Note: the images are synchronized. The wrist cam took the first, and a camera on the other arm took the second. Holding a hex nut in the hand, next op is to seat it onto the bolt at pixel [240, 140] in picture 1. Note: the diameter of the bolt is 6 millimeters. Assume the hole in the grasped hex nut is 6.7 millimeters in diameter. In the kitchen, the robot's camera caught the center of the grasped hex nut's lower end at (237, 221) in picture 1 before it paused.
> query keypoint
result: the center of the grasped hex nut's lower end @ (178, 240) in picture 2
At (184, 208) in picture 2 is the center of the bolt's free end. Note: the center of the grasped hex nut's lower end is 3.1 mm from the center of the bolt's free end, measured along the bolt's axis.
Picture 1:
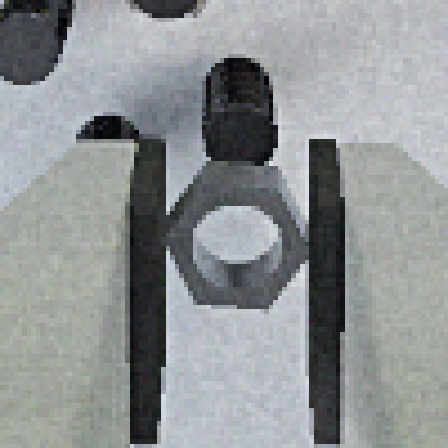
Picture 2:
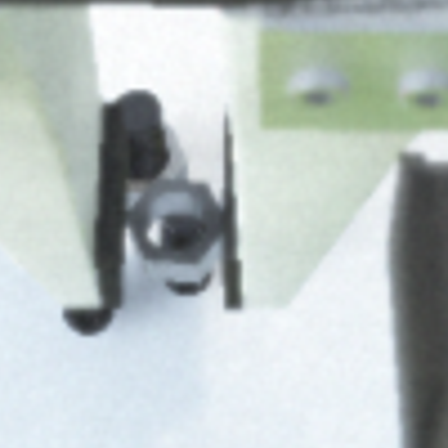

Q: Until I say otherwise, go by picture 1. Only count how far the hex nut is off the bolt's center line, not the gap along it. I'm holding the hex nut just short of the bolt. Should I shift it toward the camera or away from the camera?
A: I should shift it toward the camera.
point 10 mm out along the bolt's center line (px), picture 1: (242, 180)
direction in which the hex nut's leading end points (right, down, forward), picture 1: [0.01, -0.20, 0.98]
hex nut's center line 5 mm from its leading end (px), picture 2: (176, 221)
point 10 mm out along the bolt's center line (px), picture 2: (181, 164)
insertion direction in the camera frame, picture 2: [0.02, 0.57, 0.82]
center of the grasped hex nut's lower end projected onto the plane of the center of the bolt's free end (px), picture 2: (179, 253)
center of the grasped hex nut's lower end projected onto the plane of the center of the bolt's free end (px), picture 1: (236, 208)

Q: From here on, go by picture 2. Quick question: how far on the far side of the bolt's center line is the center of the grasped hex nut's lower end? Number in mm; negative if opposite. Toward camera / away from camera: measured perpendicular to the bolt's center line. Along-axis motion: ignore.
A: -5.4

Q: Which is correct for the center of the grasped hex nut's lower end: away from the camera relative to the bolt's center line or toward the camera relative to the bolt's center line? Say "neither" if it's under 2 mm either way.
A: toward
